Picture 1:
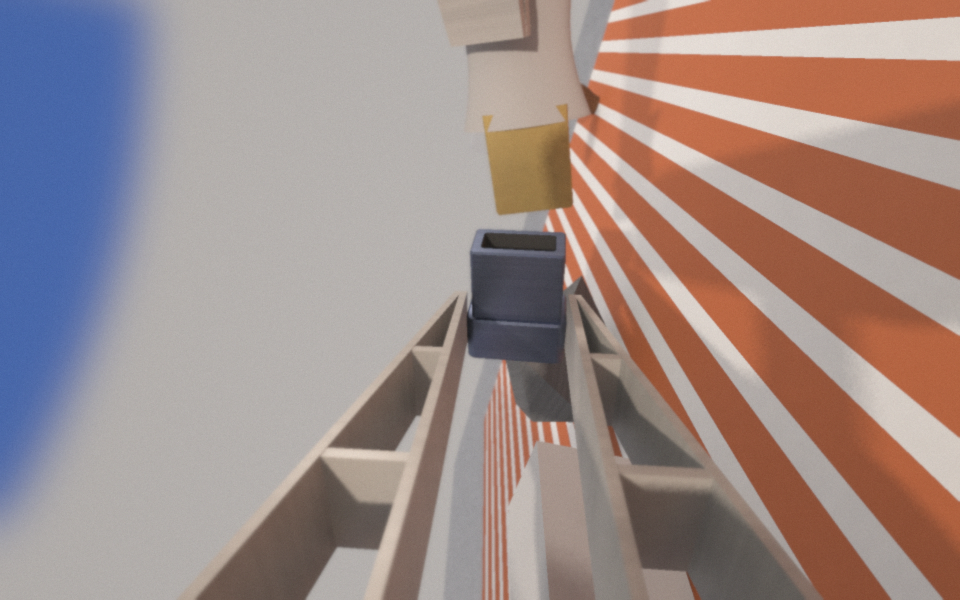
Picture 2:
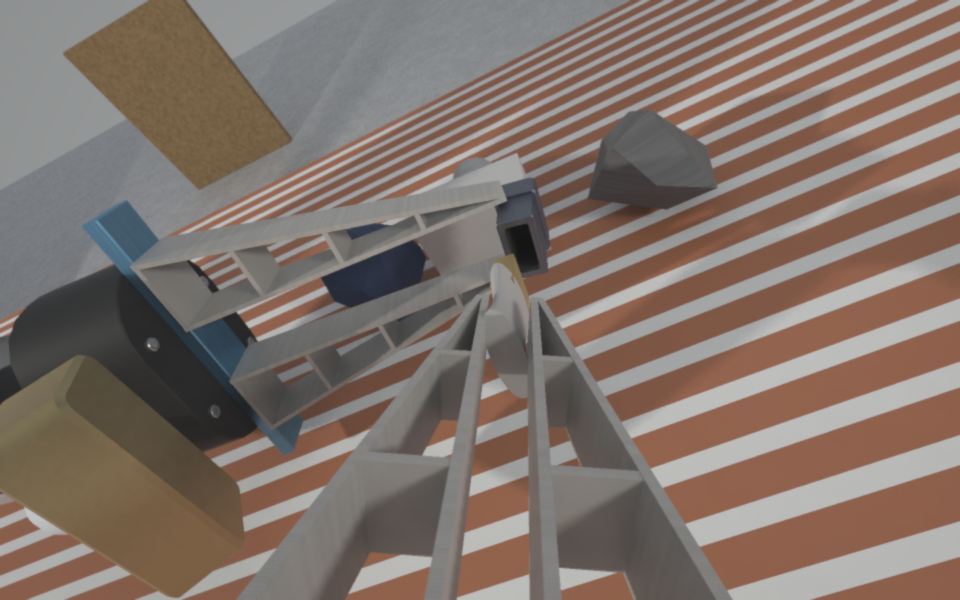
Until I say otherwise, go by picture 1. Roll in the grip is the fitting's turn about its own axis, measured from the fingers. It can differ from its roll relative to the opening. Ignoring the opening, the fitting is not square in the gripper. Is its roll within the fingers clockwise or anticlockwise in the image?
Anticlockwise
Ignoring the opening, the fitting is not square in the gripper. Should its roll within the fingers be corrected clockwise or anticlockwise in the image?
Clockwise
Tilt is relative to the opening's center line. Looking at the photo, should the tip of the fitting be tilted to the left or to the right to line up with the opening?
To the left.
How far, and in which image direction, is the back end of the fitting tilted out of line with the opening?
8° to the left
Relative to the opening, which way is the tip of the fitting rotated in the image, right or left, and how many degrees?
Right, 8 degrees
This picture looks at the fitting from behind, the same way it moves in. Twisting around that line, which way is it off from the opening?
Counterclockwise.
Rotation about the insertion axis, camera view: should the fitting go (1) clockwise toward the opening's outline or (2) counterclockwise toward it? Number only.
1
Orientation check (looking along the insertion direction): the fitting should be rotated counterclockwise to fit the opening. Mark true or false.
False
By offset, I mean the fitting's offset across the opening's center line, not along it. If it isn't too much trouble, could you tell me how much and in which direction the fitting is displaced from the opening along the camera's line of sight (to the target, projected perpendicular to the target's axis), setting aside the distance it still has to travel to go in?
5 mm toward the camera
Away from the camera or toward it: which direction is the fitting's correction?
Away from the camera.
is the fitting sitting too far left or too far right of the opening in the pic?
too far right
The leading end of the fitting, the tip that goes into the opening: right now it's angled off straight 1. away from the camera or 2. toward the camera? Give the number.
2
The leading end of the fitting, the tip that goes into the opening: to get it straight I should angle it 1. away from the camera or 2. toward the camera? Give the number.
1
